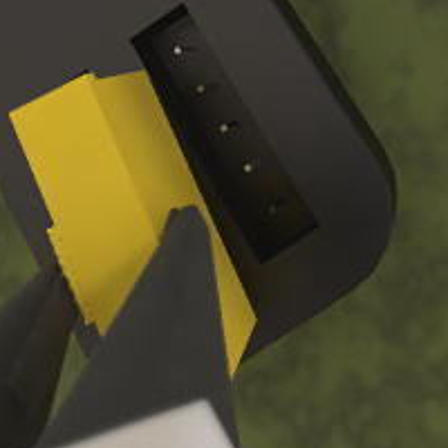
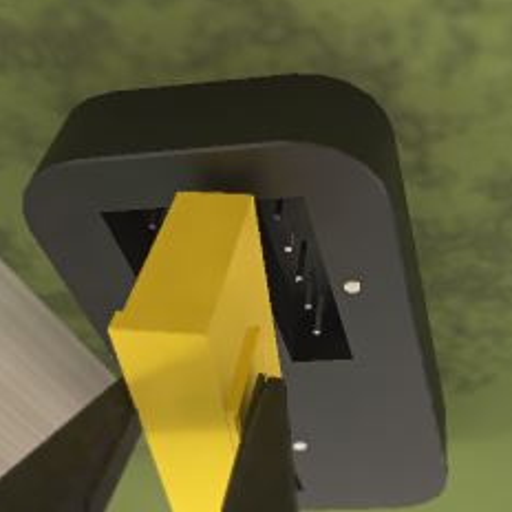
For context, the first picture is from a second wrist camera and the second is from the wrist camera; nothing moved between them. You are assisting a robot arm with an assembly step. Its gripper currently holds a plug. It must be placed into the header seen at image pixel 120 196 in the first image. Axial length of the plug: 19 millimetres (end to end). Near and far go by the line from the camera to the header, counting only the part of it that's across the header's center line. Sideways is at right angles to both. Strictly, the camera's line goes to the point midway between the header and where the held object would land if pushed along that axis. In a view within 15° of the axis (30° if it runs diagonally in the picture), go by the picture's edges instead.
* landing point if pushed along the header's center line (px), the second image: (240, 269)
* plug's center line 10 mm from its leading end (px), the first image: (144, 227)
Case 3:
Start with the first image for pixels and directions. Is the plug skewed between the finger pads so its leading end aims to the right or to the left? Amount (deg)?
3° left
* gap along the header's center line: 3.1 mm
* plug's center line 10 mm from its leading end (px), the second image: (213, 361)
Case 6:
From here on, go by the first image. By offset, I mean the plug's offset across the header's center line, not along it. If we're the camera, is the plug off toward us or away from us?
toward us
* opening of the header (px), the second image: (297, 288)
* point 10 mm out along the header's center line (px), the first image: (85, 214)
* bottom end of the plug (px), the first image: (169, 205)
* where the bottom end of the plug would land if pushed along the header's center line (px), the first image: (178, 200)
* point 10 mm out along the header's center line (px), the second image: (286, 358)
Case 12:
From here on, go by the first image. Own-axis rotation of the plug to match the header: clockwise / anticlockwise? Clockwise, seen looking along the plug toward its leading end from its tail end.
anticlockwise
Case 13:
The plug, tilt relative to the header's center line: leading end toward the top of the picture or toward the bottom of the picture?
up
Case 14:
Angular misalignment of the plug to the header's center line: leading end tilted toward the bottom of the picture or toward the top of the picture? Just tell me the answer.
up
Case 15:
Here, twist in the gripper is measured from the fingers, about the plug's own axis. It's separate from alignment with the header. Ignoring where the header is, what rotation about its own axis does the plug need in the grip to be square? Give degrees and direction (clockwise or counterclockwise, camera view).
5° clockwise
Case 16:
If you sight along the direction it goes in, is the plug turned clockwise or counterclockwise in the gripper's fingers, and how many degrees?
Counterclockwise, 5 degrees
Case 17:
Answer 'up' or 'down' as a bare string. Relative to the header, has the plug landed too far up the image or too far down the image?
down
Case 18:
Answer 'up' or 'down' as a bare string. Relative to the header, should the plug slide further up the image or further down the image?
up
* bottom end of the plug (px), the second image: (235, 290)
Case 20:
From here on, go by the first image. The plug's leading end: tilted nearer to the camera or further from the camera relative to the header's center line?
further
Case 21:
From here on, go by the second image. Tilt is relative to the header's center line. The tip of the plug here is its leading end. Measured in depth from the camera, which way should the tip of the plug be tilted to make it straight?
Toward the camera
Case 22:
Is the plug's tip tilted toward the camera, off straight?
No.
